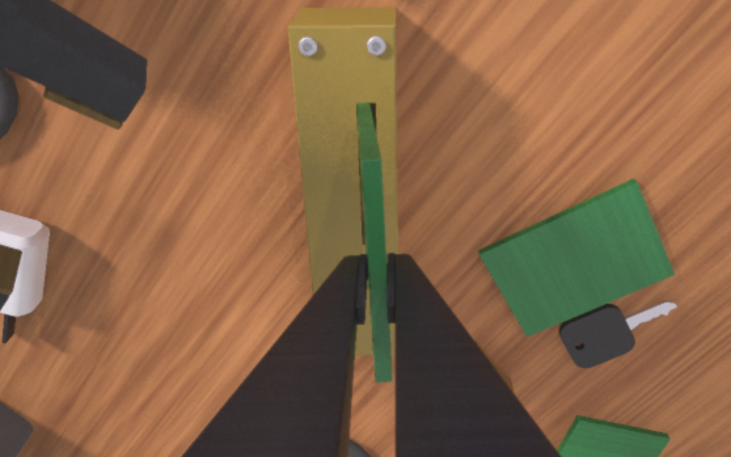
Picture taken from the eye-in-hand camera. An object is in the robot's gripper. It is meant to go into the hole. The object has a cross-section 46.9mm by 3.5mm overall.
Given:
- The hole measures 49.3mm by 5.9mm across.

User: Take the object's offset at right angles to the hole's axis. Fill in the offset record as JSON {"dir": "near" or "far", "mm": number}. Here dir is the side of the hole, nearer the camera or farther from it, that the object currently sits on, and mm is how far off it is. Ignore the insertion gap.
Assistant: {"dir": "near", "mm": 5.2}

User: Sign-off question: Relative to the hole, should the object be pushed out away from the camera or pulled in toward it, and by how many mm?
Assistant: Out away from the camera, 5.2 mm

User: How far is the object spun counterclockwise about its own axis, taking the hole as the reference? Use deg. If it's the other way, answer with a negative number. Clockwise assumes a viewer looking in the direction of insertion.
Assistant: 1

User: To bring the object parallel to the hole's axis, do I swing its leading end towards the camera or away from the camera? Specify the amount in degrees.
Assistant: Towards, 9°

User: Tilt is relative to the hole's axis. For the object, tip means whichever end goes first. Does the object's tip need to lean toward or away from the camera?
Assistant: It needs to lean toward the camera.

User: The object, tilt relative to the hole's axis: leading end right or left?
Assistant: Left

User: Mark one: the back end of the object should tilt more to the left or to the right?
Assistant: left

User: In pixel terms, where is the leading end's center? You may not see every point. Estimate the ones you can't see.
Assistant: (367, 183)

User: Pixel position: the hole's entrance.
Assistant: (368, 178)

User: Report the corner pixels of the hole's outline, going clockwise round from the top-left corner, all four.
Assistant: (356, 103), (375, 102), (379, 244), (362, 244)

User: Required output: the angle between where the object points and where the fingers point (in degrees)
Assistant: 10°

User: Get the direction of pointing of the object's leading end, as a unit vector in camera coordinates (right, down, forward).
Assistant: [-0.09, -0.33, 0.94]

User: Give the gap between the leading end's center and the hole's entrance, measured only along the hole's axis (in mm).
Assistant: 14.6 mm

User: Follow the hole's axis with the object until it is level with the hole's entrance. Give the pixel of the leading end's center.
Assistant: (369, 163)

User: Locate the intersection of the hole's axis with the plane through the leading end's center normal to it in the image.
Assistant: (366, 198)

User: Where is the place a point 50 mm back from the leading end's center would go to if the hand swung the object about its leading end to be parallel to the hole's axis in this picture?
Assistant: (359, 281)
